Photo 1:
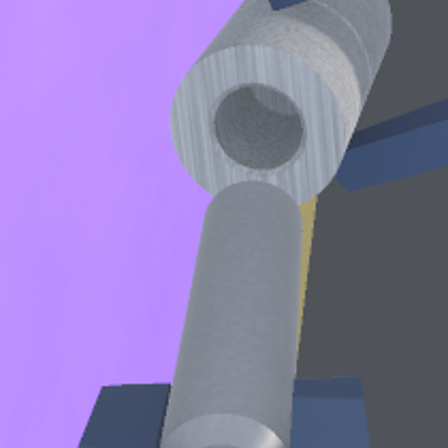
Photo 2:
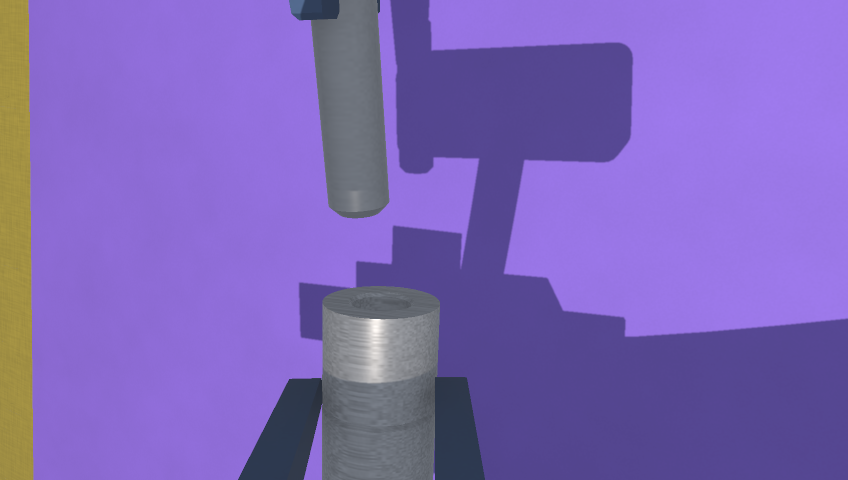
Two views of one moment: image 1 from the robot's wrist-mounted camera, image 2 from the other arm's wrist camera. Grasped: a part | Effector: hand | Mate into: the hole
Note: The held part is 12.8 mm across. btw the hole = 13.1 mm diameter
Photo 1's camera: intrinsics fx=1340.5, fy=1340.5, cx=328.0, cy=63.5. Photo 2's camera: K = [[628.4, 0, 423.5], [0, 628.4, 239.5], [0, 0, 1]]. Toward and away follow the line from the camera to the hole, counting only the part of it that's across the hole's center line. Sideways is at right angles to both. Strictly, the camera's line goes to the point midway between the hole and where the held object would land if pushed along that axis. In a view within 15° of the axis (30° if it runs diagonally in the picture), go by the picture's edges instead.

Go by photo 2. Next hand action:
Tilt the part's tail end 4.9° right and 8.5° to the far side, pivoting on its leading end. Move the part 5.1 mm right and 2.2 mm to the far side. Then guide it straight in.
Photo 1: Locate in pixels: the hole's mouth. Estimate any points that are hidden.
(256, 130)
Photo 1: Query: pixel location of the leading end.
(253, 218)
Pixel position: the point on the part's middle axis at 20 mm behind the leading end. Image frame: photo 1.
(244, 298)
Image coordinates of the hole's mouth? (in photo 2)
(381, 301)
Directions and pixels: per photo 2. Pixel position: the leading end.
(359, 212)
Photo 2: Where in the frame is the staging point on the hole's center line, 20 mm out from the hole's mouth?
(383, 211)
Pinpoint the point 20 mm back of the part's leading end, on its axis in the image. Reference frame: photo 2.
(352, 116)
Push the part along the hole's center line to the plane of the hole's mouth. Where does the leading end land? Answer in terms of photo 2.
(358, 303)
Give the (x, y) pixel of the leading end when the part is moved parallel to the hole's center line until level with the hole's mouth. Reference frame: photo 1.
(285, 155)
